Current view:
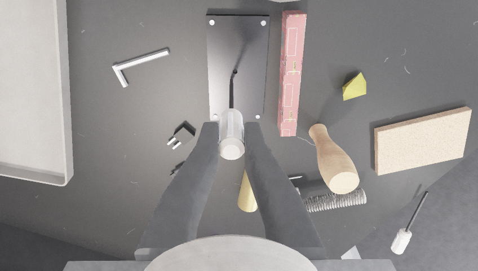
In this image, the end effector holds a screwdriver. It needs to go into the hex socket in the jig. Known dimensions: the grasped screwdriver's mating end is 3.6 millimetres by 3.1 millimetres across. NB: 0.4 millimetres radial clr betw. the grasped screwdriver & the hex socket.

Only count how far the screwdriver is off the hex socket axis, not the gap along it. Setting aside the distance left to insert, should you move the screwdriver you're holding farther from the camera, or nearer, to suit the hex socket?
Nearer
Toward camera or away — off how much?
7.4 mm away from the camera.
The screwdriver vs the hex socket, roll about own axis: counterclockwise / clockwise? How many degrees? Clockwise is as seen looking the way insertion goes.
Can't tell exactly from this view: somewhere between 19° clockwise and 46° counterclockwise. A closer look or another angle would help.
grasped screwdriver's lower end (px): (231, 79)
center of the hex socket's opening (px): (235, 71)
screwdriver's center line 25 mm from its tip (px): (231, 89)
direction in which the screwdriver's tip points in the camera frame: [-0.02, -0.53, 0.85]
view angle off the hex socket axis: 19°
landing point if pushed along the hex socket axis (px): (231, 79)
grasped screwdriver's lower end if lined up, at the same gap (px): (235, 72)
